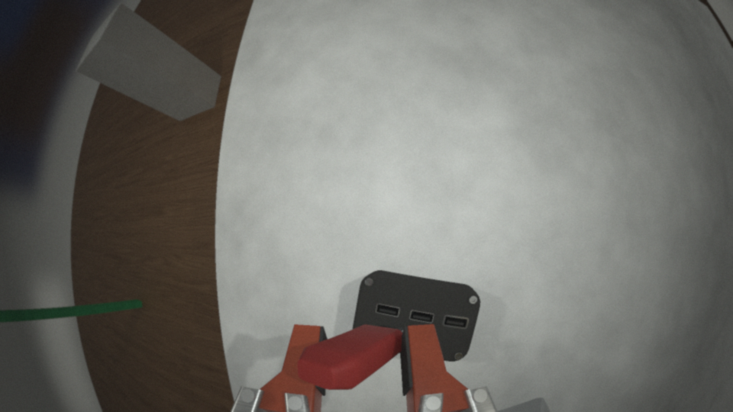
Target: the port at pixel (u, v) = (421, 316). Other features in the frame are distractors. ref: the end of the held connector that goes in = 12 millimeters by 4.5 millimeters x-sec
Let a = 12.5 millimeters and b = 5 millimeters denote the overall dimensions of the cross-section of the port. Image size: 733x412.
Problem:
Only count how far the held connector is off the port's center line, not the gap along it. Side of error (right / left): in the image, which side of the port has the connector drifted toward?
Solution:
Left
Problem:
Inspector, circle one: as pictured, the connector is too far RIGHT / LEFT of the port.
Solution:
Left
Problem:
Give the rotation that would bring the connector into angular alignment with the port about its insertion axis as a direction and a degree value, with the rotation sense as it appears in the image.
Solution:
clockwise 9 deg
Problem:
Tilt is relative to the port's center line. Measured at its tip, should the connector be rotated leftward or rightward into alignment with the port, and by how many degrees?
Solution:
Leftward, 16°
